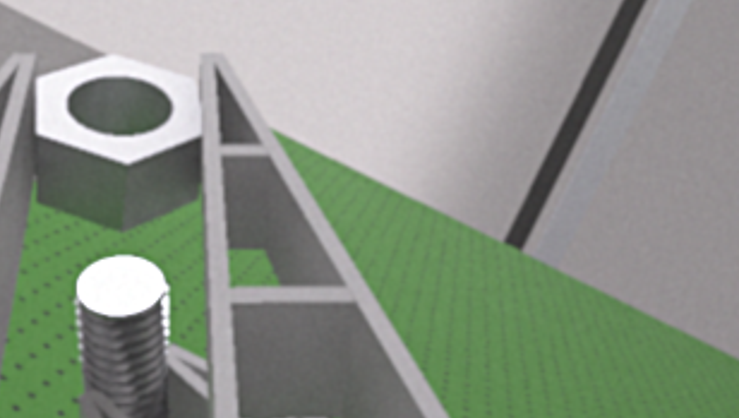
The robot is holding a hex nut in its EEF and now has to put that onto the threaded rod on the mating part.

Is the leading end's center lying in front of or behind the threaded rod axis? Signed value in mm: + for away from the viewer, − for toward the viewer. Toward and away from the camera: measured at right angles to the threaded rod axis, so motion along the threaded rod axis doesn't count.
0.2

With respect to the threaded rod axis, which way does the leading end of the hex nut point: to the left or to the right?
Left

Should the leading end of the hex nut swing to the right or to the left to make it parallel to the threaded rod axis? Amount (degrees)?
Right, 5.4 deg

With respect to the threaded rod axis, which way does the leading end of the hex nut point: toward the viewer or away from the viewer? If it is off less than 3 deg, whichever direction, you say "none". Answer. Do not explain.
Away

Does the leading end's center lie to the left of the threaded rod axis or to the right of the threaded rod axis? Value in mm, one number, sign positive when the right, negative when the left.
0.0
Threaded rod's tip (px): (120, 284)
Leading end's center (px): (115, 173)
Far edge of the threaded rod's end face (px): (119, 258)
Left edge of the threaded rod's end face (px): (78, 287)
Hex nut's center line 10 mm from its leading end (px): (118, 123)
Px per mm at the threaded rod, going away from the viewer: 3.8
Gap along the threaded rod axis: 22.9 mm
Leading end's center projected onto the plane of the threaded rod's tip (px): (120, 284)
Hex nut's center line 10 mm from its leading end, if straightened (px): (112, 120)
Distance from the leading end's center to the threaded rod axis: 0.2 mm
